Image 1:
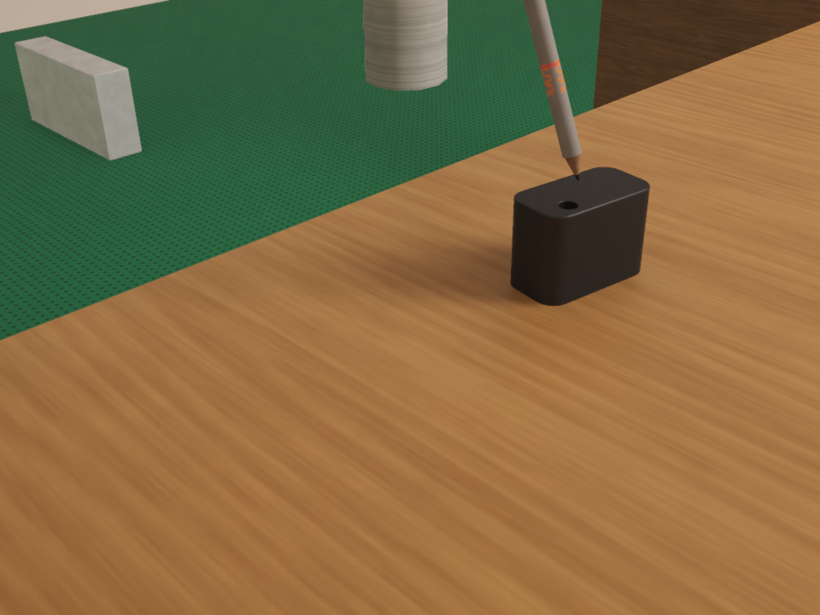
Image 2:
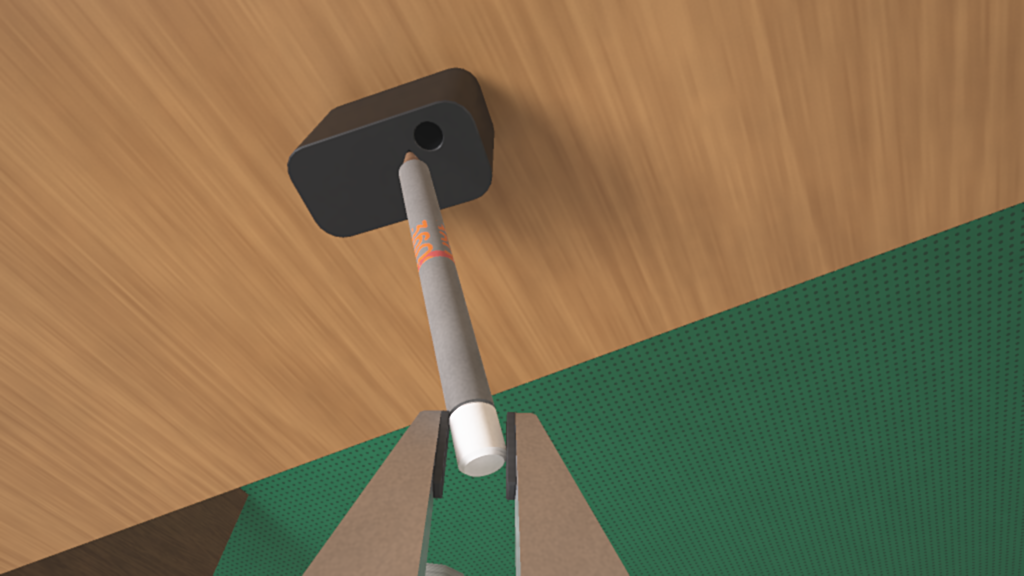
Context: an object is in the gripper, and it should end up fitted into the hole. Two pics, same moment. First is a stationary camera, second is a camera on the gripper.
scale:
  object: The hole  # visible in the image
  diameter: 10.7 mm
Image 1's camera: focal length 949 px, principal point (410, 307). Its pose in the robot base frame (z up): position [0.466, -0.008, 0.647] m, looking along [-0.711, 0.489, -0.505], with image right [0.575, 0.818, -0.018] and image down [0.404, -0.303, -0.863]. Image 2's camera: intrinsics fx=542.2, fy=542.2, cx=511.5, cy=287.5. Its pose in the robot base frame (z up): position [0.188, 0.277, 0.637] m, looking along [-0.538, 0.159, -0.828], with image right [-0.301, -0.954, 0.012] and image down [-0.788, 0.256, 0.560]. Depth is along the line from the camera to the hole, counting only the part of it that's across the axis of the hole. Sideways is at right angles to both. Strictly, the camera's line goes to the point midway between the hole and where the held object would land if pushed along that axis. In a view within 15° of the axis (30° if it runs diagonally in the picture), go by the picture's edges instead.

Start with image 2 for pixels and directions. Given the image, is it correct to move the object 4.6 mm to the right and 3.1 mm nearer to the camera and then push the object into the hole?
No. Swing the object's rear end 17 degrees to the left and 3 degrees nearer to the camera, pivoting on its leading end. Then make that move, and push it straight in.
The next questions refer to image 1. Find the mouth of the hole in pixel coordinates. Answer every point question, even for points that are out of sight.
(568, 205)
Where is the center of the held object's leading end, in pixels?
(578, 180)
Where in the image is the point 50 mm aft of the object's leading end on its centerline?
(556, 89)
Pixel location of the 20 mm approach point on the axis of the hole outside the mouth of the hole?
(570, 169)
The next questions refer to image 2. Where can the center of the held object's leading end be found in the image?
(408, 150)
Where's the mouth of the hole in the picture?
(428, 136)
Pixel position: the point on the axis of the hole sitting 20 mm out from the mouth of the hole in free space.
(421, 155)
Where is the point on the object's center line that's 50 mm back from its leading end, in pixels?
(429, 237)
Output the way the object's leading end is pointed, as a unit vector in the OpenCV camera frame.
[-0.25, -0.68, 0.69]
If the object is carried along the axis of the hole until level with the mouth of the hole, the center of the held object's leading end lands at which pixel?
(413, 138)
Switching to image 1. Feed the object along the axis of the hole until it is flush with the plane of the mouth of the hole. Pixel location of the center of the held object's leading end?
(576, 203)
